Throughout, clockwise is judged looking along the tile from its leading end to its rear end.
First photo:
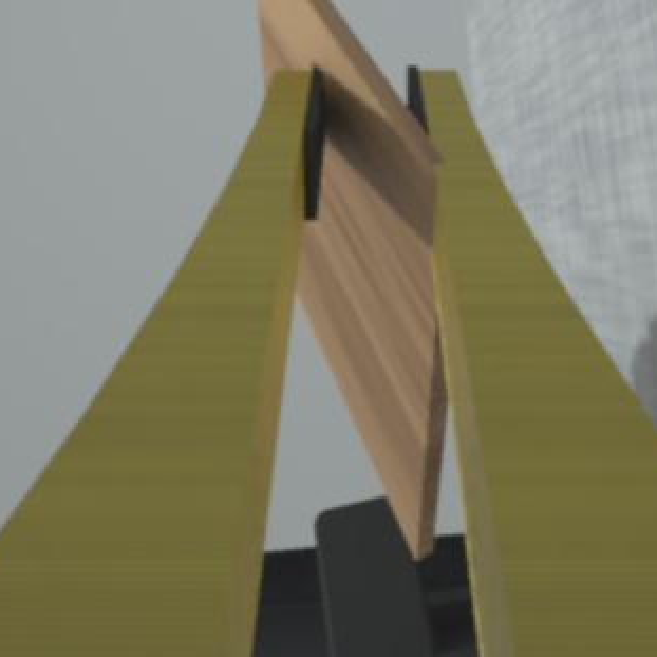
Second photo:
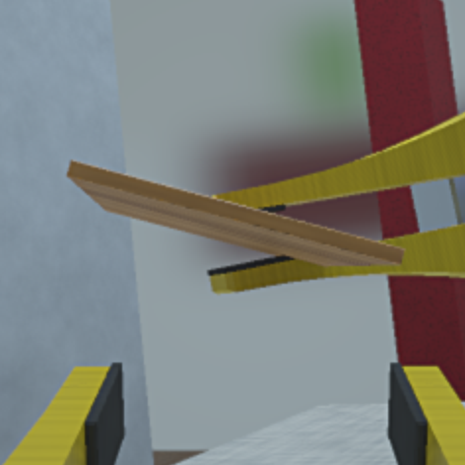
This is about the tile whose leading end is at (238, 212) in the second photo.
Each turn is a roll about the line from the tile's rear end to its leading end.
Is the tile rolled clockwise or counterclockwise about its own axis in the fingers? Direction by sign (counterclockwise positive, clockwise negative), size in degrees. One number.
-26
